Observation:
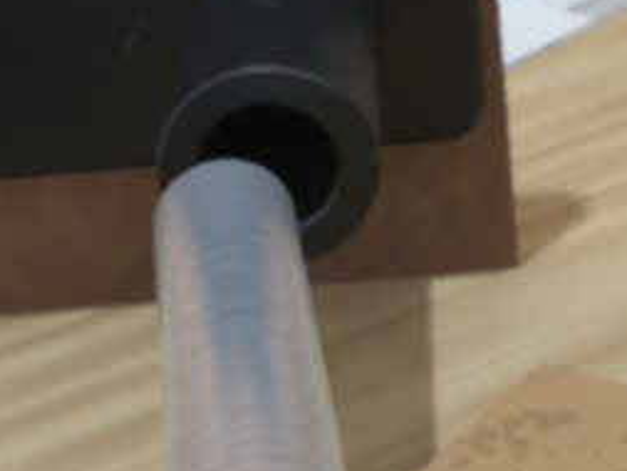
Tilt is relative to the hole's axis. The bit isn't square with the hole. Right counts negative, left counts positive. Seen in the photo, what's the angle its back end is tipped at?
-7°
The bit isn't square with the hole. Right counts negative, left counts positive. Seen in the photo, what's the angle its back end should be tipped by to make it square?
7°
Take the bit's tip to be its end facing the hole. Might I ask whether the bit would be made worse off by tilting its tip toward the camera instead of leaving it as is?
No
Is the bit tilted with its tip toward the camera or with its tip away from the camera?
It's tilted 2° with its tip away from the camera.
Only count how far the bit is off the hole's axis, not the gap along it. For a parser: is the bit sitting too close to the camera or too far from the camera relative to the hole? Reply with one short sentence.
It is too far from the camera.
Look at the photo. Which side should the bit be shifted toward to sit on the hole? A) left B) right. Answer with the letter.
B
